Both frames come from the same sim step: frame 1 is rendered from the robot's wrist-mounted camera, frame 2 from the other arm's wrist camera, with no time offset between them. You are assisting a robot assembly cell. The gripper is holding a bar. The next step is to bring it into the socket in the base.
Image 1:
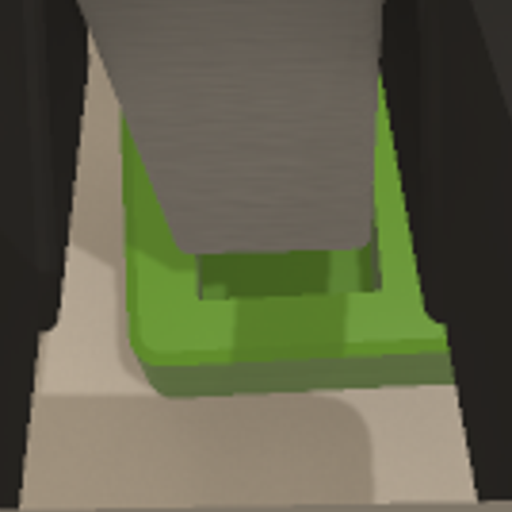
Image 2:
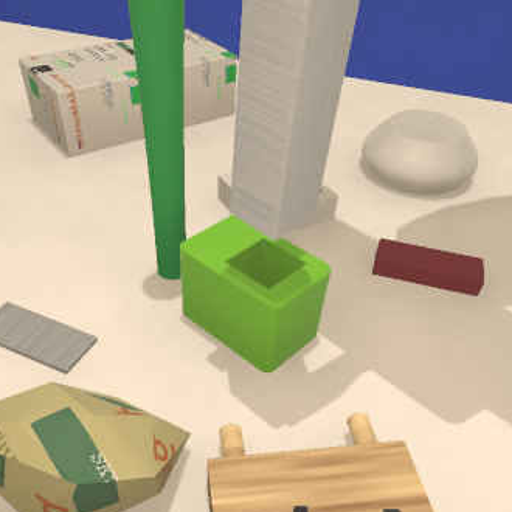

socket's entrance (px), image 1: [283, 200]
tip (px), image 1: [269, 151]
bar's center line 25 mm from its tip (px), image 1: [260, 94]
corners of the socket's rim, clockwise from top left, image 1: [188, 114], [366, 104], [382, 291], [197, 301]
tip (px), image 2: [272, 213]
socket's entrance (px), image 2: [266, 262]
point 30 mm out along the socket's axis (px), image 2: [274, 182]
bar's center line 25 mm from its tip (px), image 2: [282, 135]
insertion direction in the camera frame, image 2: [-0.04, 0.66, 0.75]
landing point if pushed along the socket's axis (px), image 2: [266, 265]
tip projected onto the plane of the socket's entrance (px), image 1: [270, 189]
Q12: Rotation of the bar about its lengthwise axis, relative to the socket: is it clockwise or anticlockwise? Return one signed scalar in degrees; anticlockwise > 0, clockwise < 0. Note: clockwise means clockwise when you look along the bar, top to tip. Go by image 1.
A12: -2
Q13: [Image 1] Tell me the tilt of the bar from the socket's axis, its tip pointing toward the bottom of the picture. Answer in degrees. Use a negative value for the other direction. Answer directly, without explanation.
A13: 0
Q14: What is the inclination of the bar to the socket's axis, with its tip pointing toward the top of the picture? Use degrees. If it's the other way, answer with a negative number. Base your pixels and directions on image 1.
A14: 0
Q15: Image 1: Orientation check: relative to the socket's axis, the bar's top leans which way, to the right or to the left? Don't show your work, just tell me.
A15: left
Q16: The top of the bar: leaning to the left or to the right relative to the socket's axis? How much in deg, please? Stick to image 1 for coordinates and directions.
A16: 2 deg left
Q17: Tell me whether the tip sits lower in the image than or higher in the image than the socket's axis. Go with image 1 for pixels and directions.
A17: higher
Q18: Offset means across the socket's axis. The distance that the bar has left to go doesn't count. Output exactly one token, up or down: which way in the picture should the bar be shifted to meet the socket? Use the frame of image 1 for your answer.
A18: down
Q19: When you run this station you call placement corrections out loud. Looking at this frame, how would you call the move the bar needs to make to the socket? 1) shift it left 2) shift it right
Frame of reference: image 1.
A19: 2
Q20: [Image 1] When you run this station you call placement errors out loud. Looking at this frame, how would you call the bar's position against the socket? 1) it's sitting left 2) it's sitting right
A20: 1
